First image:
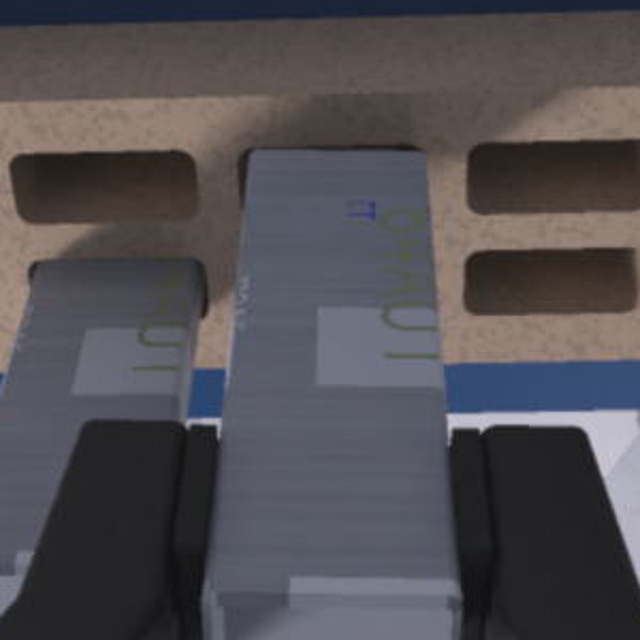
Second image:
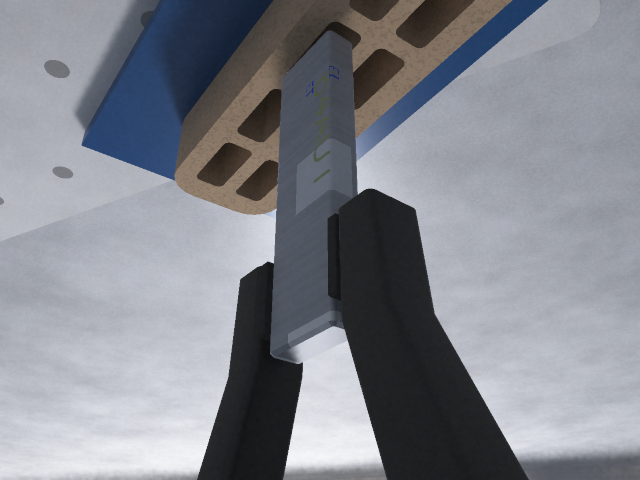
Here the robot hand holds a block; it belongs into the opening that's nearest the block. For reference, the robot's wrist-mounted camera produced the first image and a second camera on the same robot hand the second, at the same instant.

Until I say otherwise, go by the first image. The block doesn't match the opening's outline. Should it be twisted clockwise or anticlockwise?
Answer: anticlockwise
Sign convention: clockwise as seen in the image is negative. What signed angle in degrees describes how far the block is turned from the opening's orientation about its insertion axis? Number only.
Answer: -2
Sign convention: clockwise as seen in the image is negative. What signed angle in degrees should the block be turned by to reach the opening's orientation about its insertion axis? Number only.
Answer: 2
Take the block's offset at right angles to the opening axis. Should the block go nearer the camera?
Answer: No
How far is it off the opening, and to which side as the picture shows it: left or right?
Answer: 0.6 mm to the right
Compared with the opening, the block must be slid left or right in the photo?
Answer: Left
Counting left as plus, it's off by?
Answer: -0.6 mm
